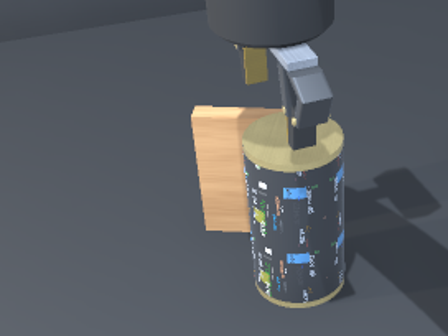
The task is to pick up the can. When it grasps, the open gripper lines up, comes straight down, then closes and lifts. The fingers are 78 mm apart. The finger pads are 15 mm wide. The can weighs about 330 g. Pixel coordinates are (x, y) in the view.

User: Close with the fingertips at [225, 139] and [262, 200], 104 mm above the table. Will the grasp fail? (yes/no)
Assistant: yes
